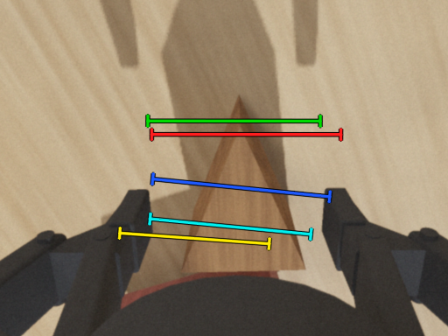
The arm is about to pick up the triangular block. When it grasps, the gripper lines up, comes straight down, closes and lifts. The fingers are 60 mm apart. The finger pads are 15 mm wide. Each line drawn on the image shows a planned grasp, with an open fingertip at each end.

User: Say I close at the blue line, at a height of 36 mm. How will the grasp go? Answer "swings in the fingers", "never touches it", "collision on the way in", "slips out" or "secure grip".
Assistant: secure grip
